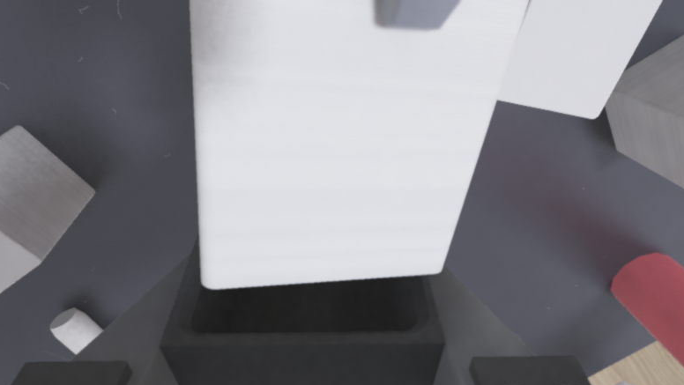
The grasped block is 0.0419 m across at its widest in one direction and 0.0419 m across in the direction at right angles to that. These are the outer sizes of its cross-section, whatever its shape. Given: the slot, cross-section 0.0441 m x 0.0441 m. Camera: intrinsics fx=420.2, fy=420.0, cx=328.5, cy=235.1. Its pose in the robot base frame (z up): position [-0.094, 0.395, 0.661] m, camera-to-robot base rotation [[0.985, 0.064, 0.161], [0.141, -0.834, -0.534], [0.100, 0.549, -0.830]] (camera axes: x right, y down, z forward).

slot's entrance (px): (306, 245)
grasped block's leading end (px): (306, 219)
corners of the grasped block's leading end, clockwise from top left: (198, 176), (366, 177), (445, 274), (201, 291)
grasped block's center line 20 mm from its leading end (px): (316, 123)
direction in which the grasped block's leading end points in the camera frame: [-0.12, 0.85, 0.51]
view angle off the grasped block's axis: 61°
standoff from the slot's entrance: 9.6 mm
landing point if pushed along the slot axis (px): (308, 252)
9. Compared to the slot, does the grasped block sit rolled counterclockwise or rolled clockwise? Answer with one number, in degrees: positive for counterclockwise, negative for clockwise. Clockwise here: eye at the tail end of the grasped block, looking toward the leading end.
15
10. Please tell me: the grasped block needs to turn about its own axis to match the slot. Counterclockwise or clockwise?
clockwise
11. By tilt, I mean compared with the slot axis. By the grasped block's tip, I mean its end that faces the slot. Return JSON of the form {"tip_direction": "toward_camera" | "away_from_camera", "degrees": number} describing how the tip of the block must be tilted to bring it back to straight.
{"tip_direction": "away_from_camera", "degrees": 10}
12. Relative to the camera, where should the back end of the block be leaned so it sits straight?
Toward the camera
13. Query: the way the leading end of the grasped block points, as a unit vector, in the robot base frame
[0.02, -1.00, 0.03]
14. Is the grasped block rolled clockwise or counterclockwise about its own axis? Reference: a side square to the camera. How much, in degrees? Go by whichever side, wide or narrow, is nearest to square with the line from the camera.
16° counterclockwise
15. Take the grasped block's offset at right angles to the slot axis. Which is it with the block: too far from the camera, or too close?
Too close to the camera, 2.5 mm.
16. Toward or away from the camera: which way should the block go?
Away from the camera
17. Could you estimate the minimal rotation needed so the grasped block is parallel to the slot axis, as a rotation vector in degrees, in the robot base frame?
[10, 0, 9]
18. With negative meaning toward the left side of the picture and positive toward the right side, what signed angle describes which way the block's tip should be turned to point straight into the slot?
+9°
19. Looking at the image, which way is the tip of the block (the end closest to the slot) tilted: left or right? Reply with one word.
left
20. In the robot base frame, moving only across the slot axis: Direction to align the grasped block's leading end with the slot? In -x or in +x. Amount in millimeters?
0.3 mm -x
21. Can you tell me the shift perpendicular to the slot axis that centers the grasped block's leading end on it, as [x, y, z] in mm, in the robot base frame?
[-0.3, 0.3, -2.5]
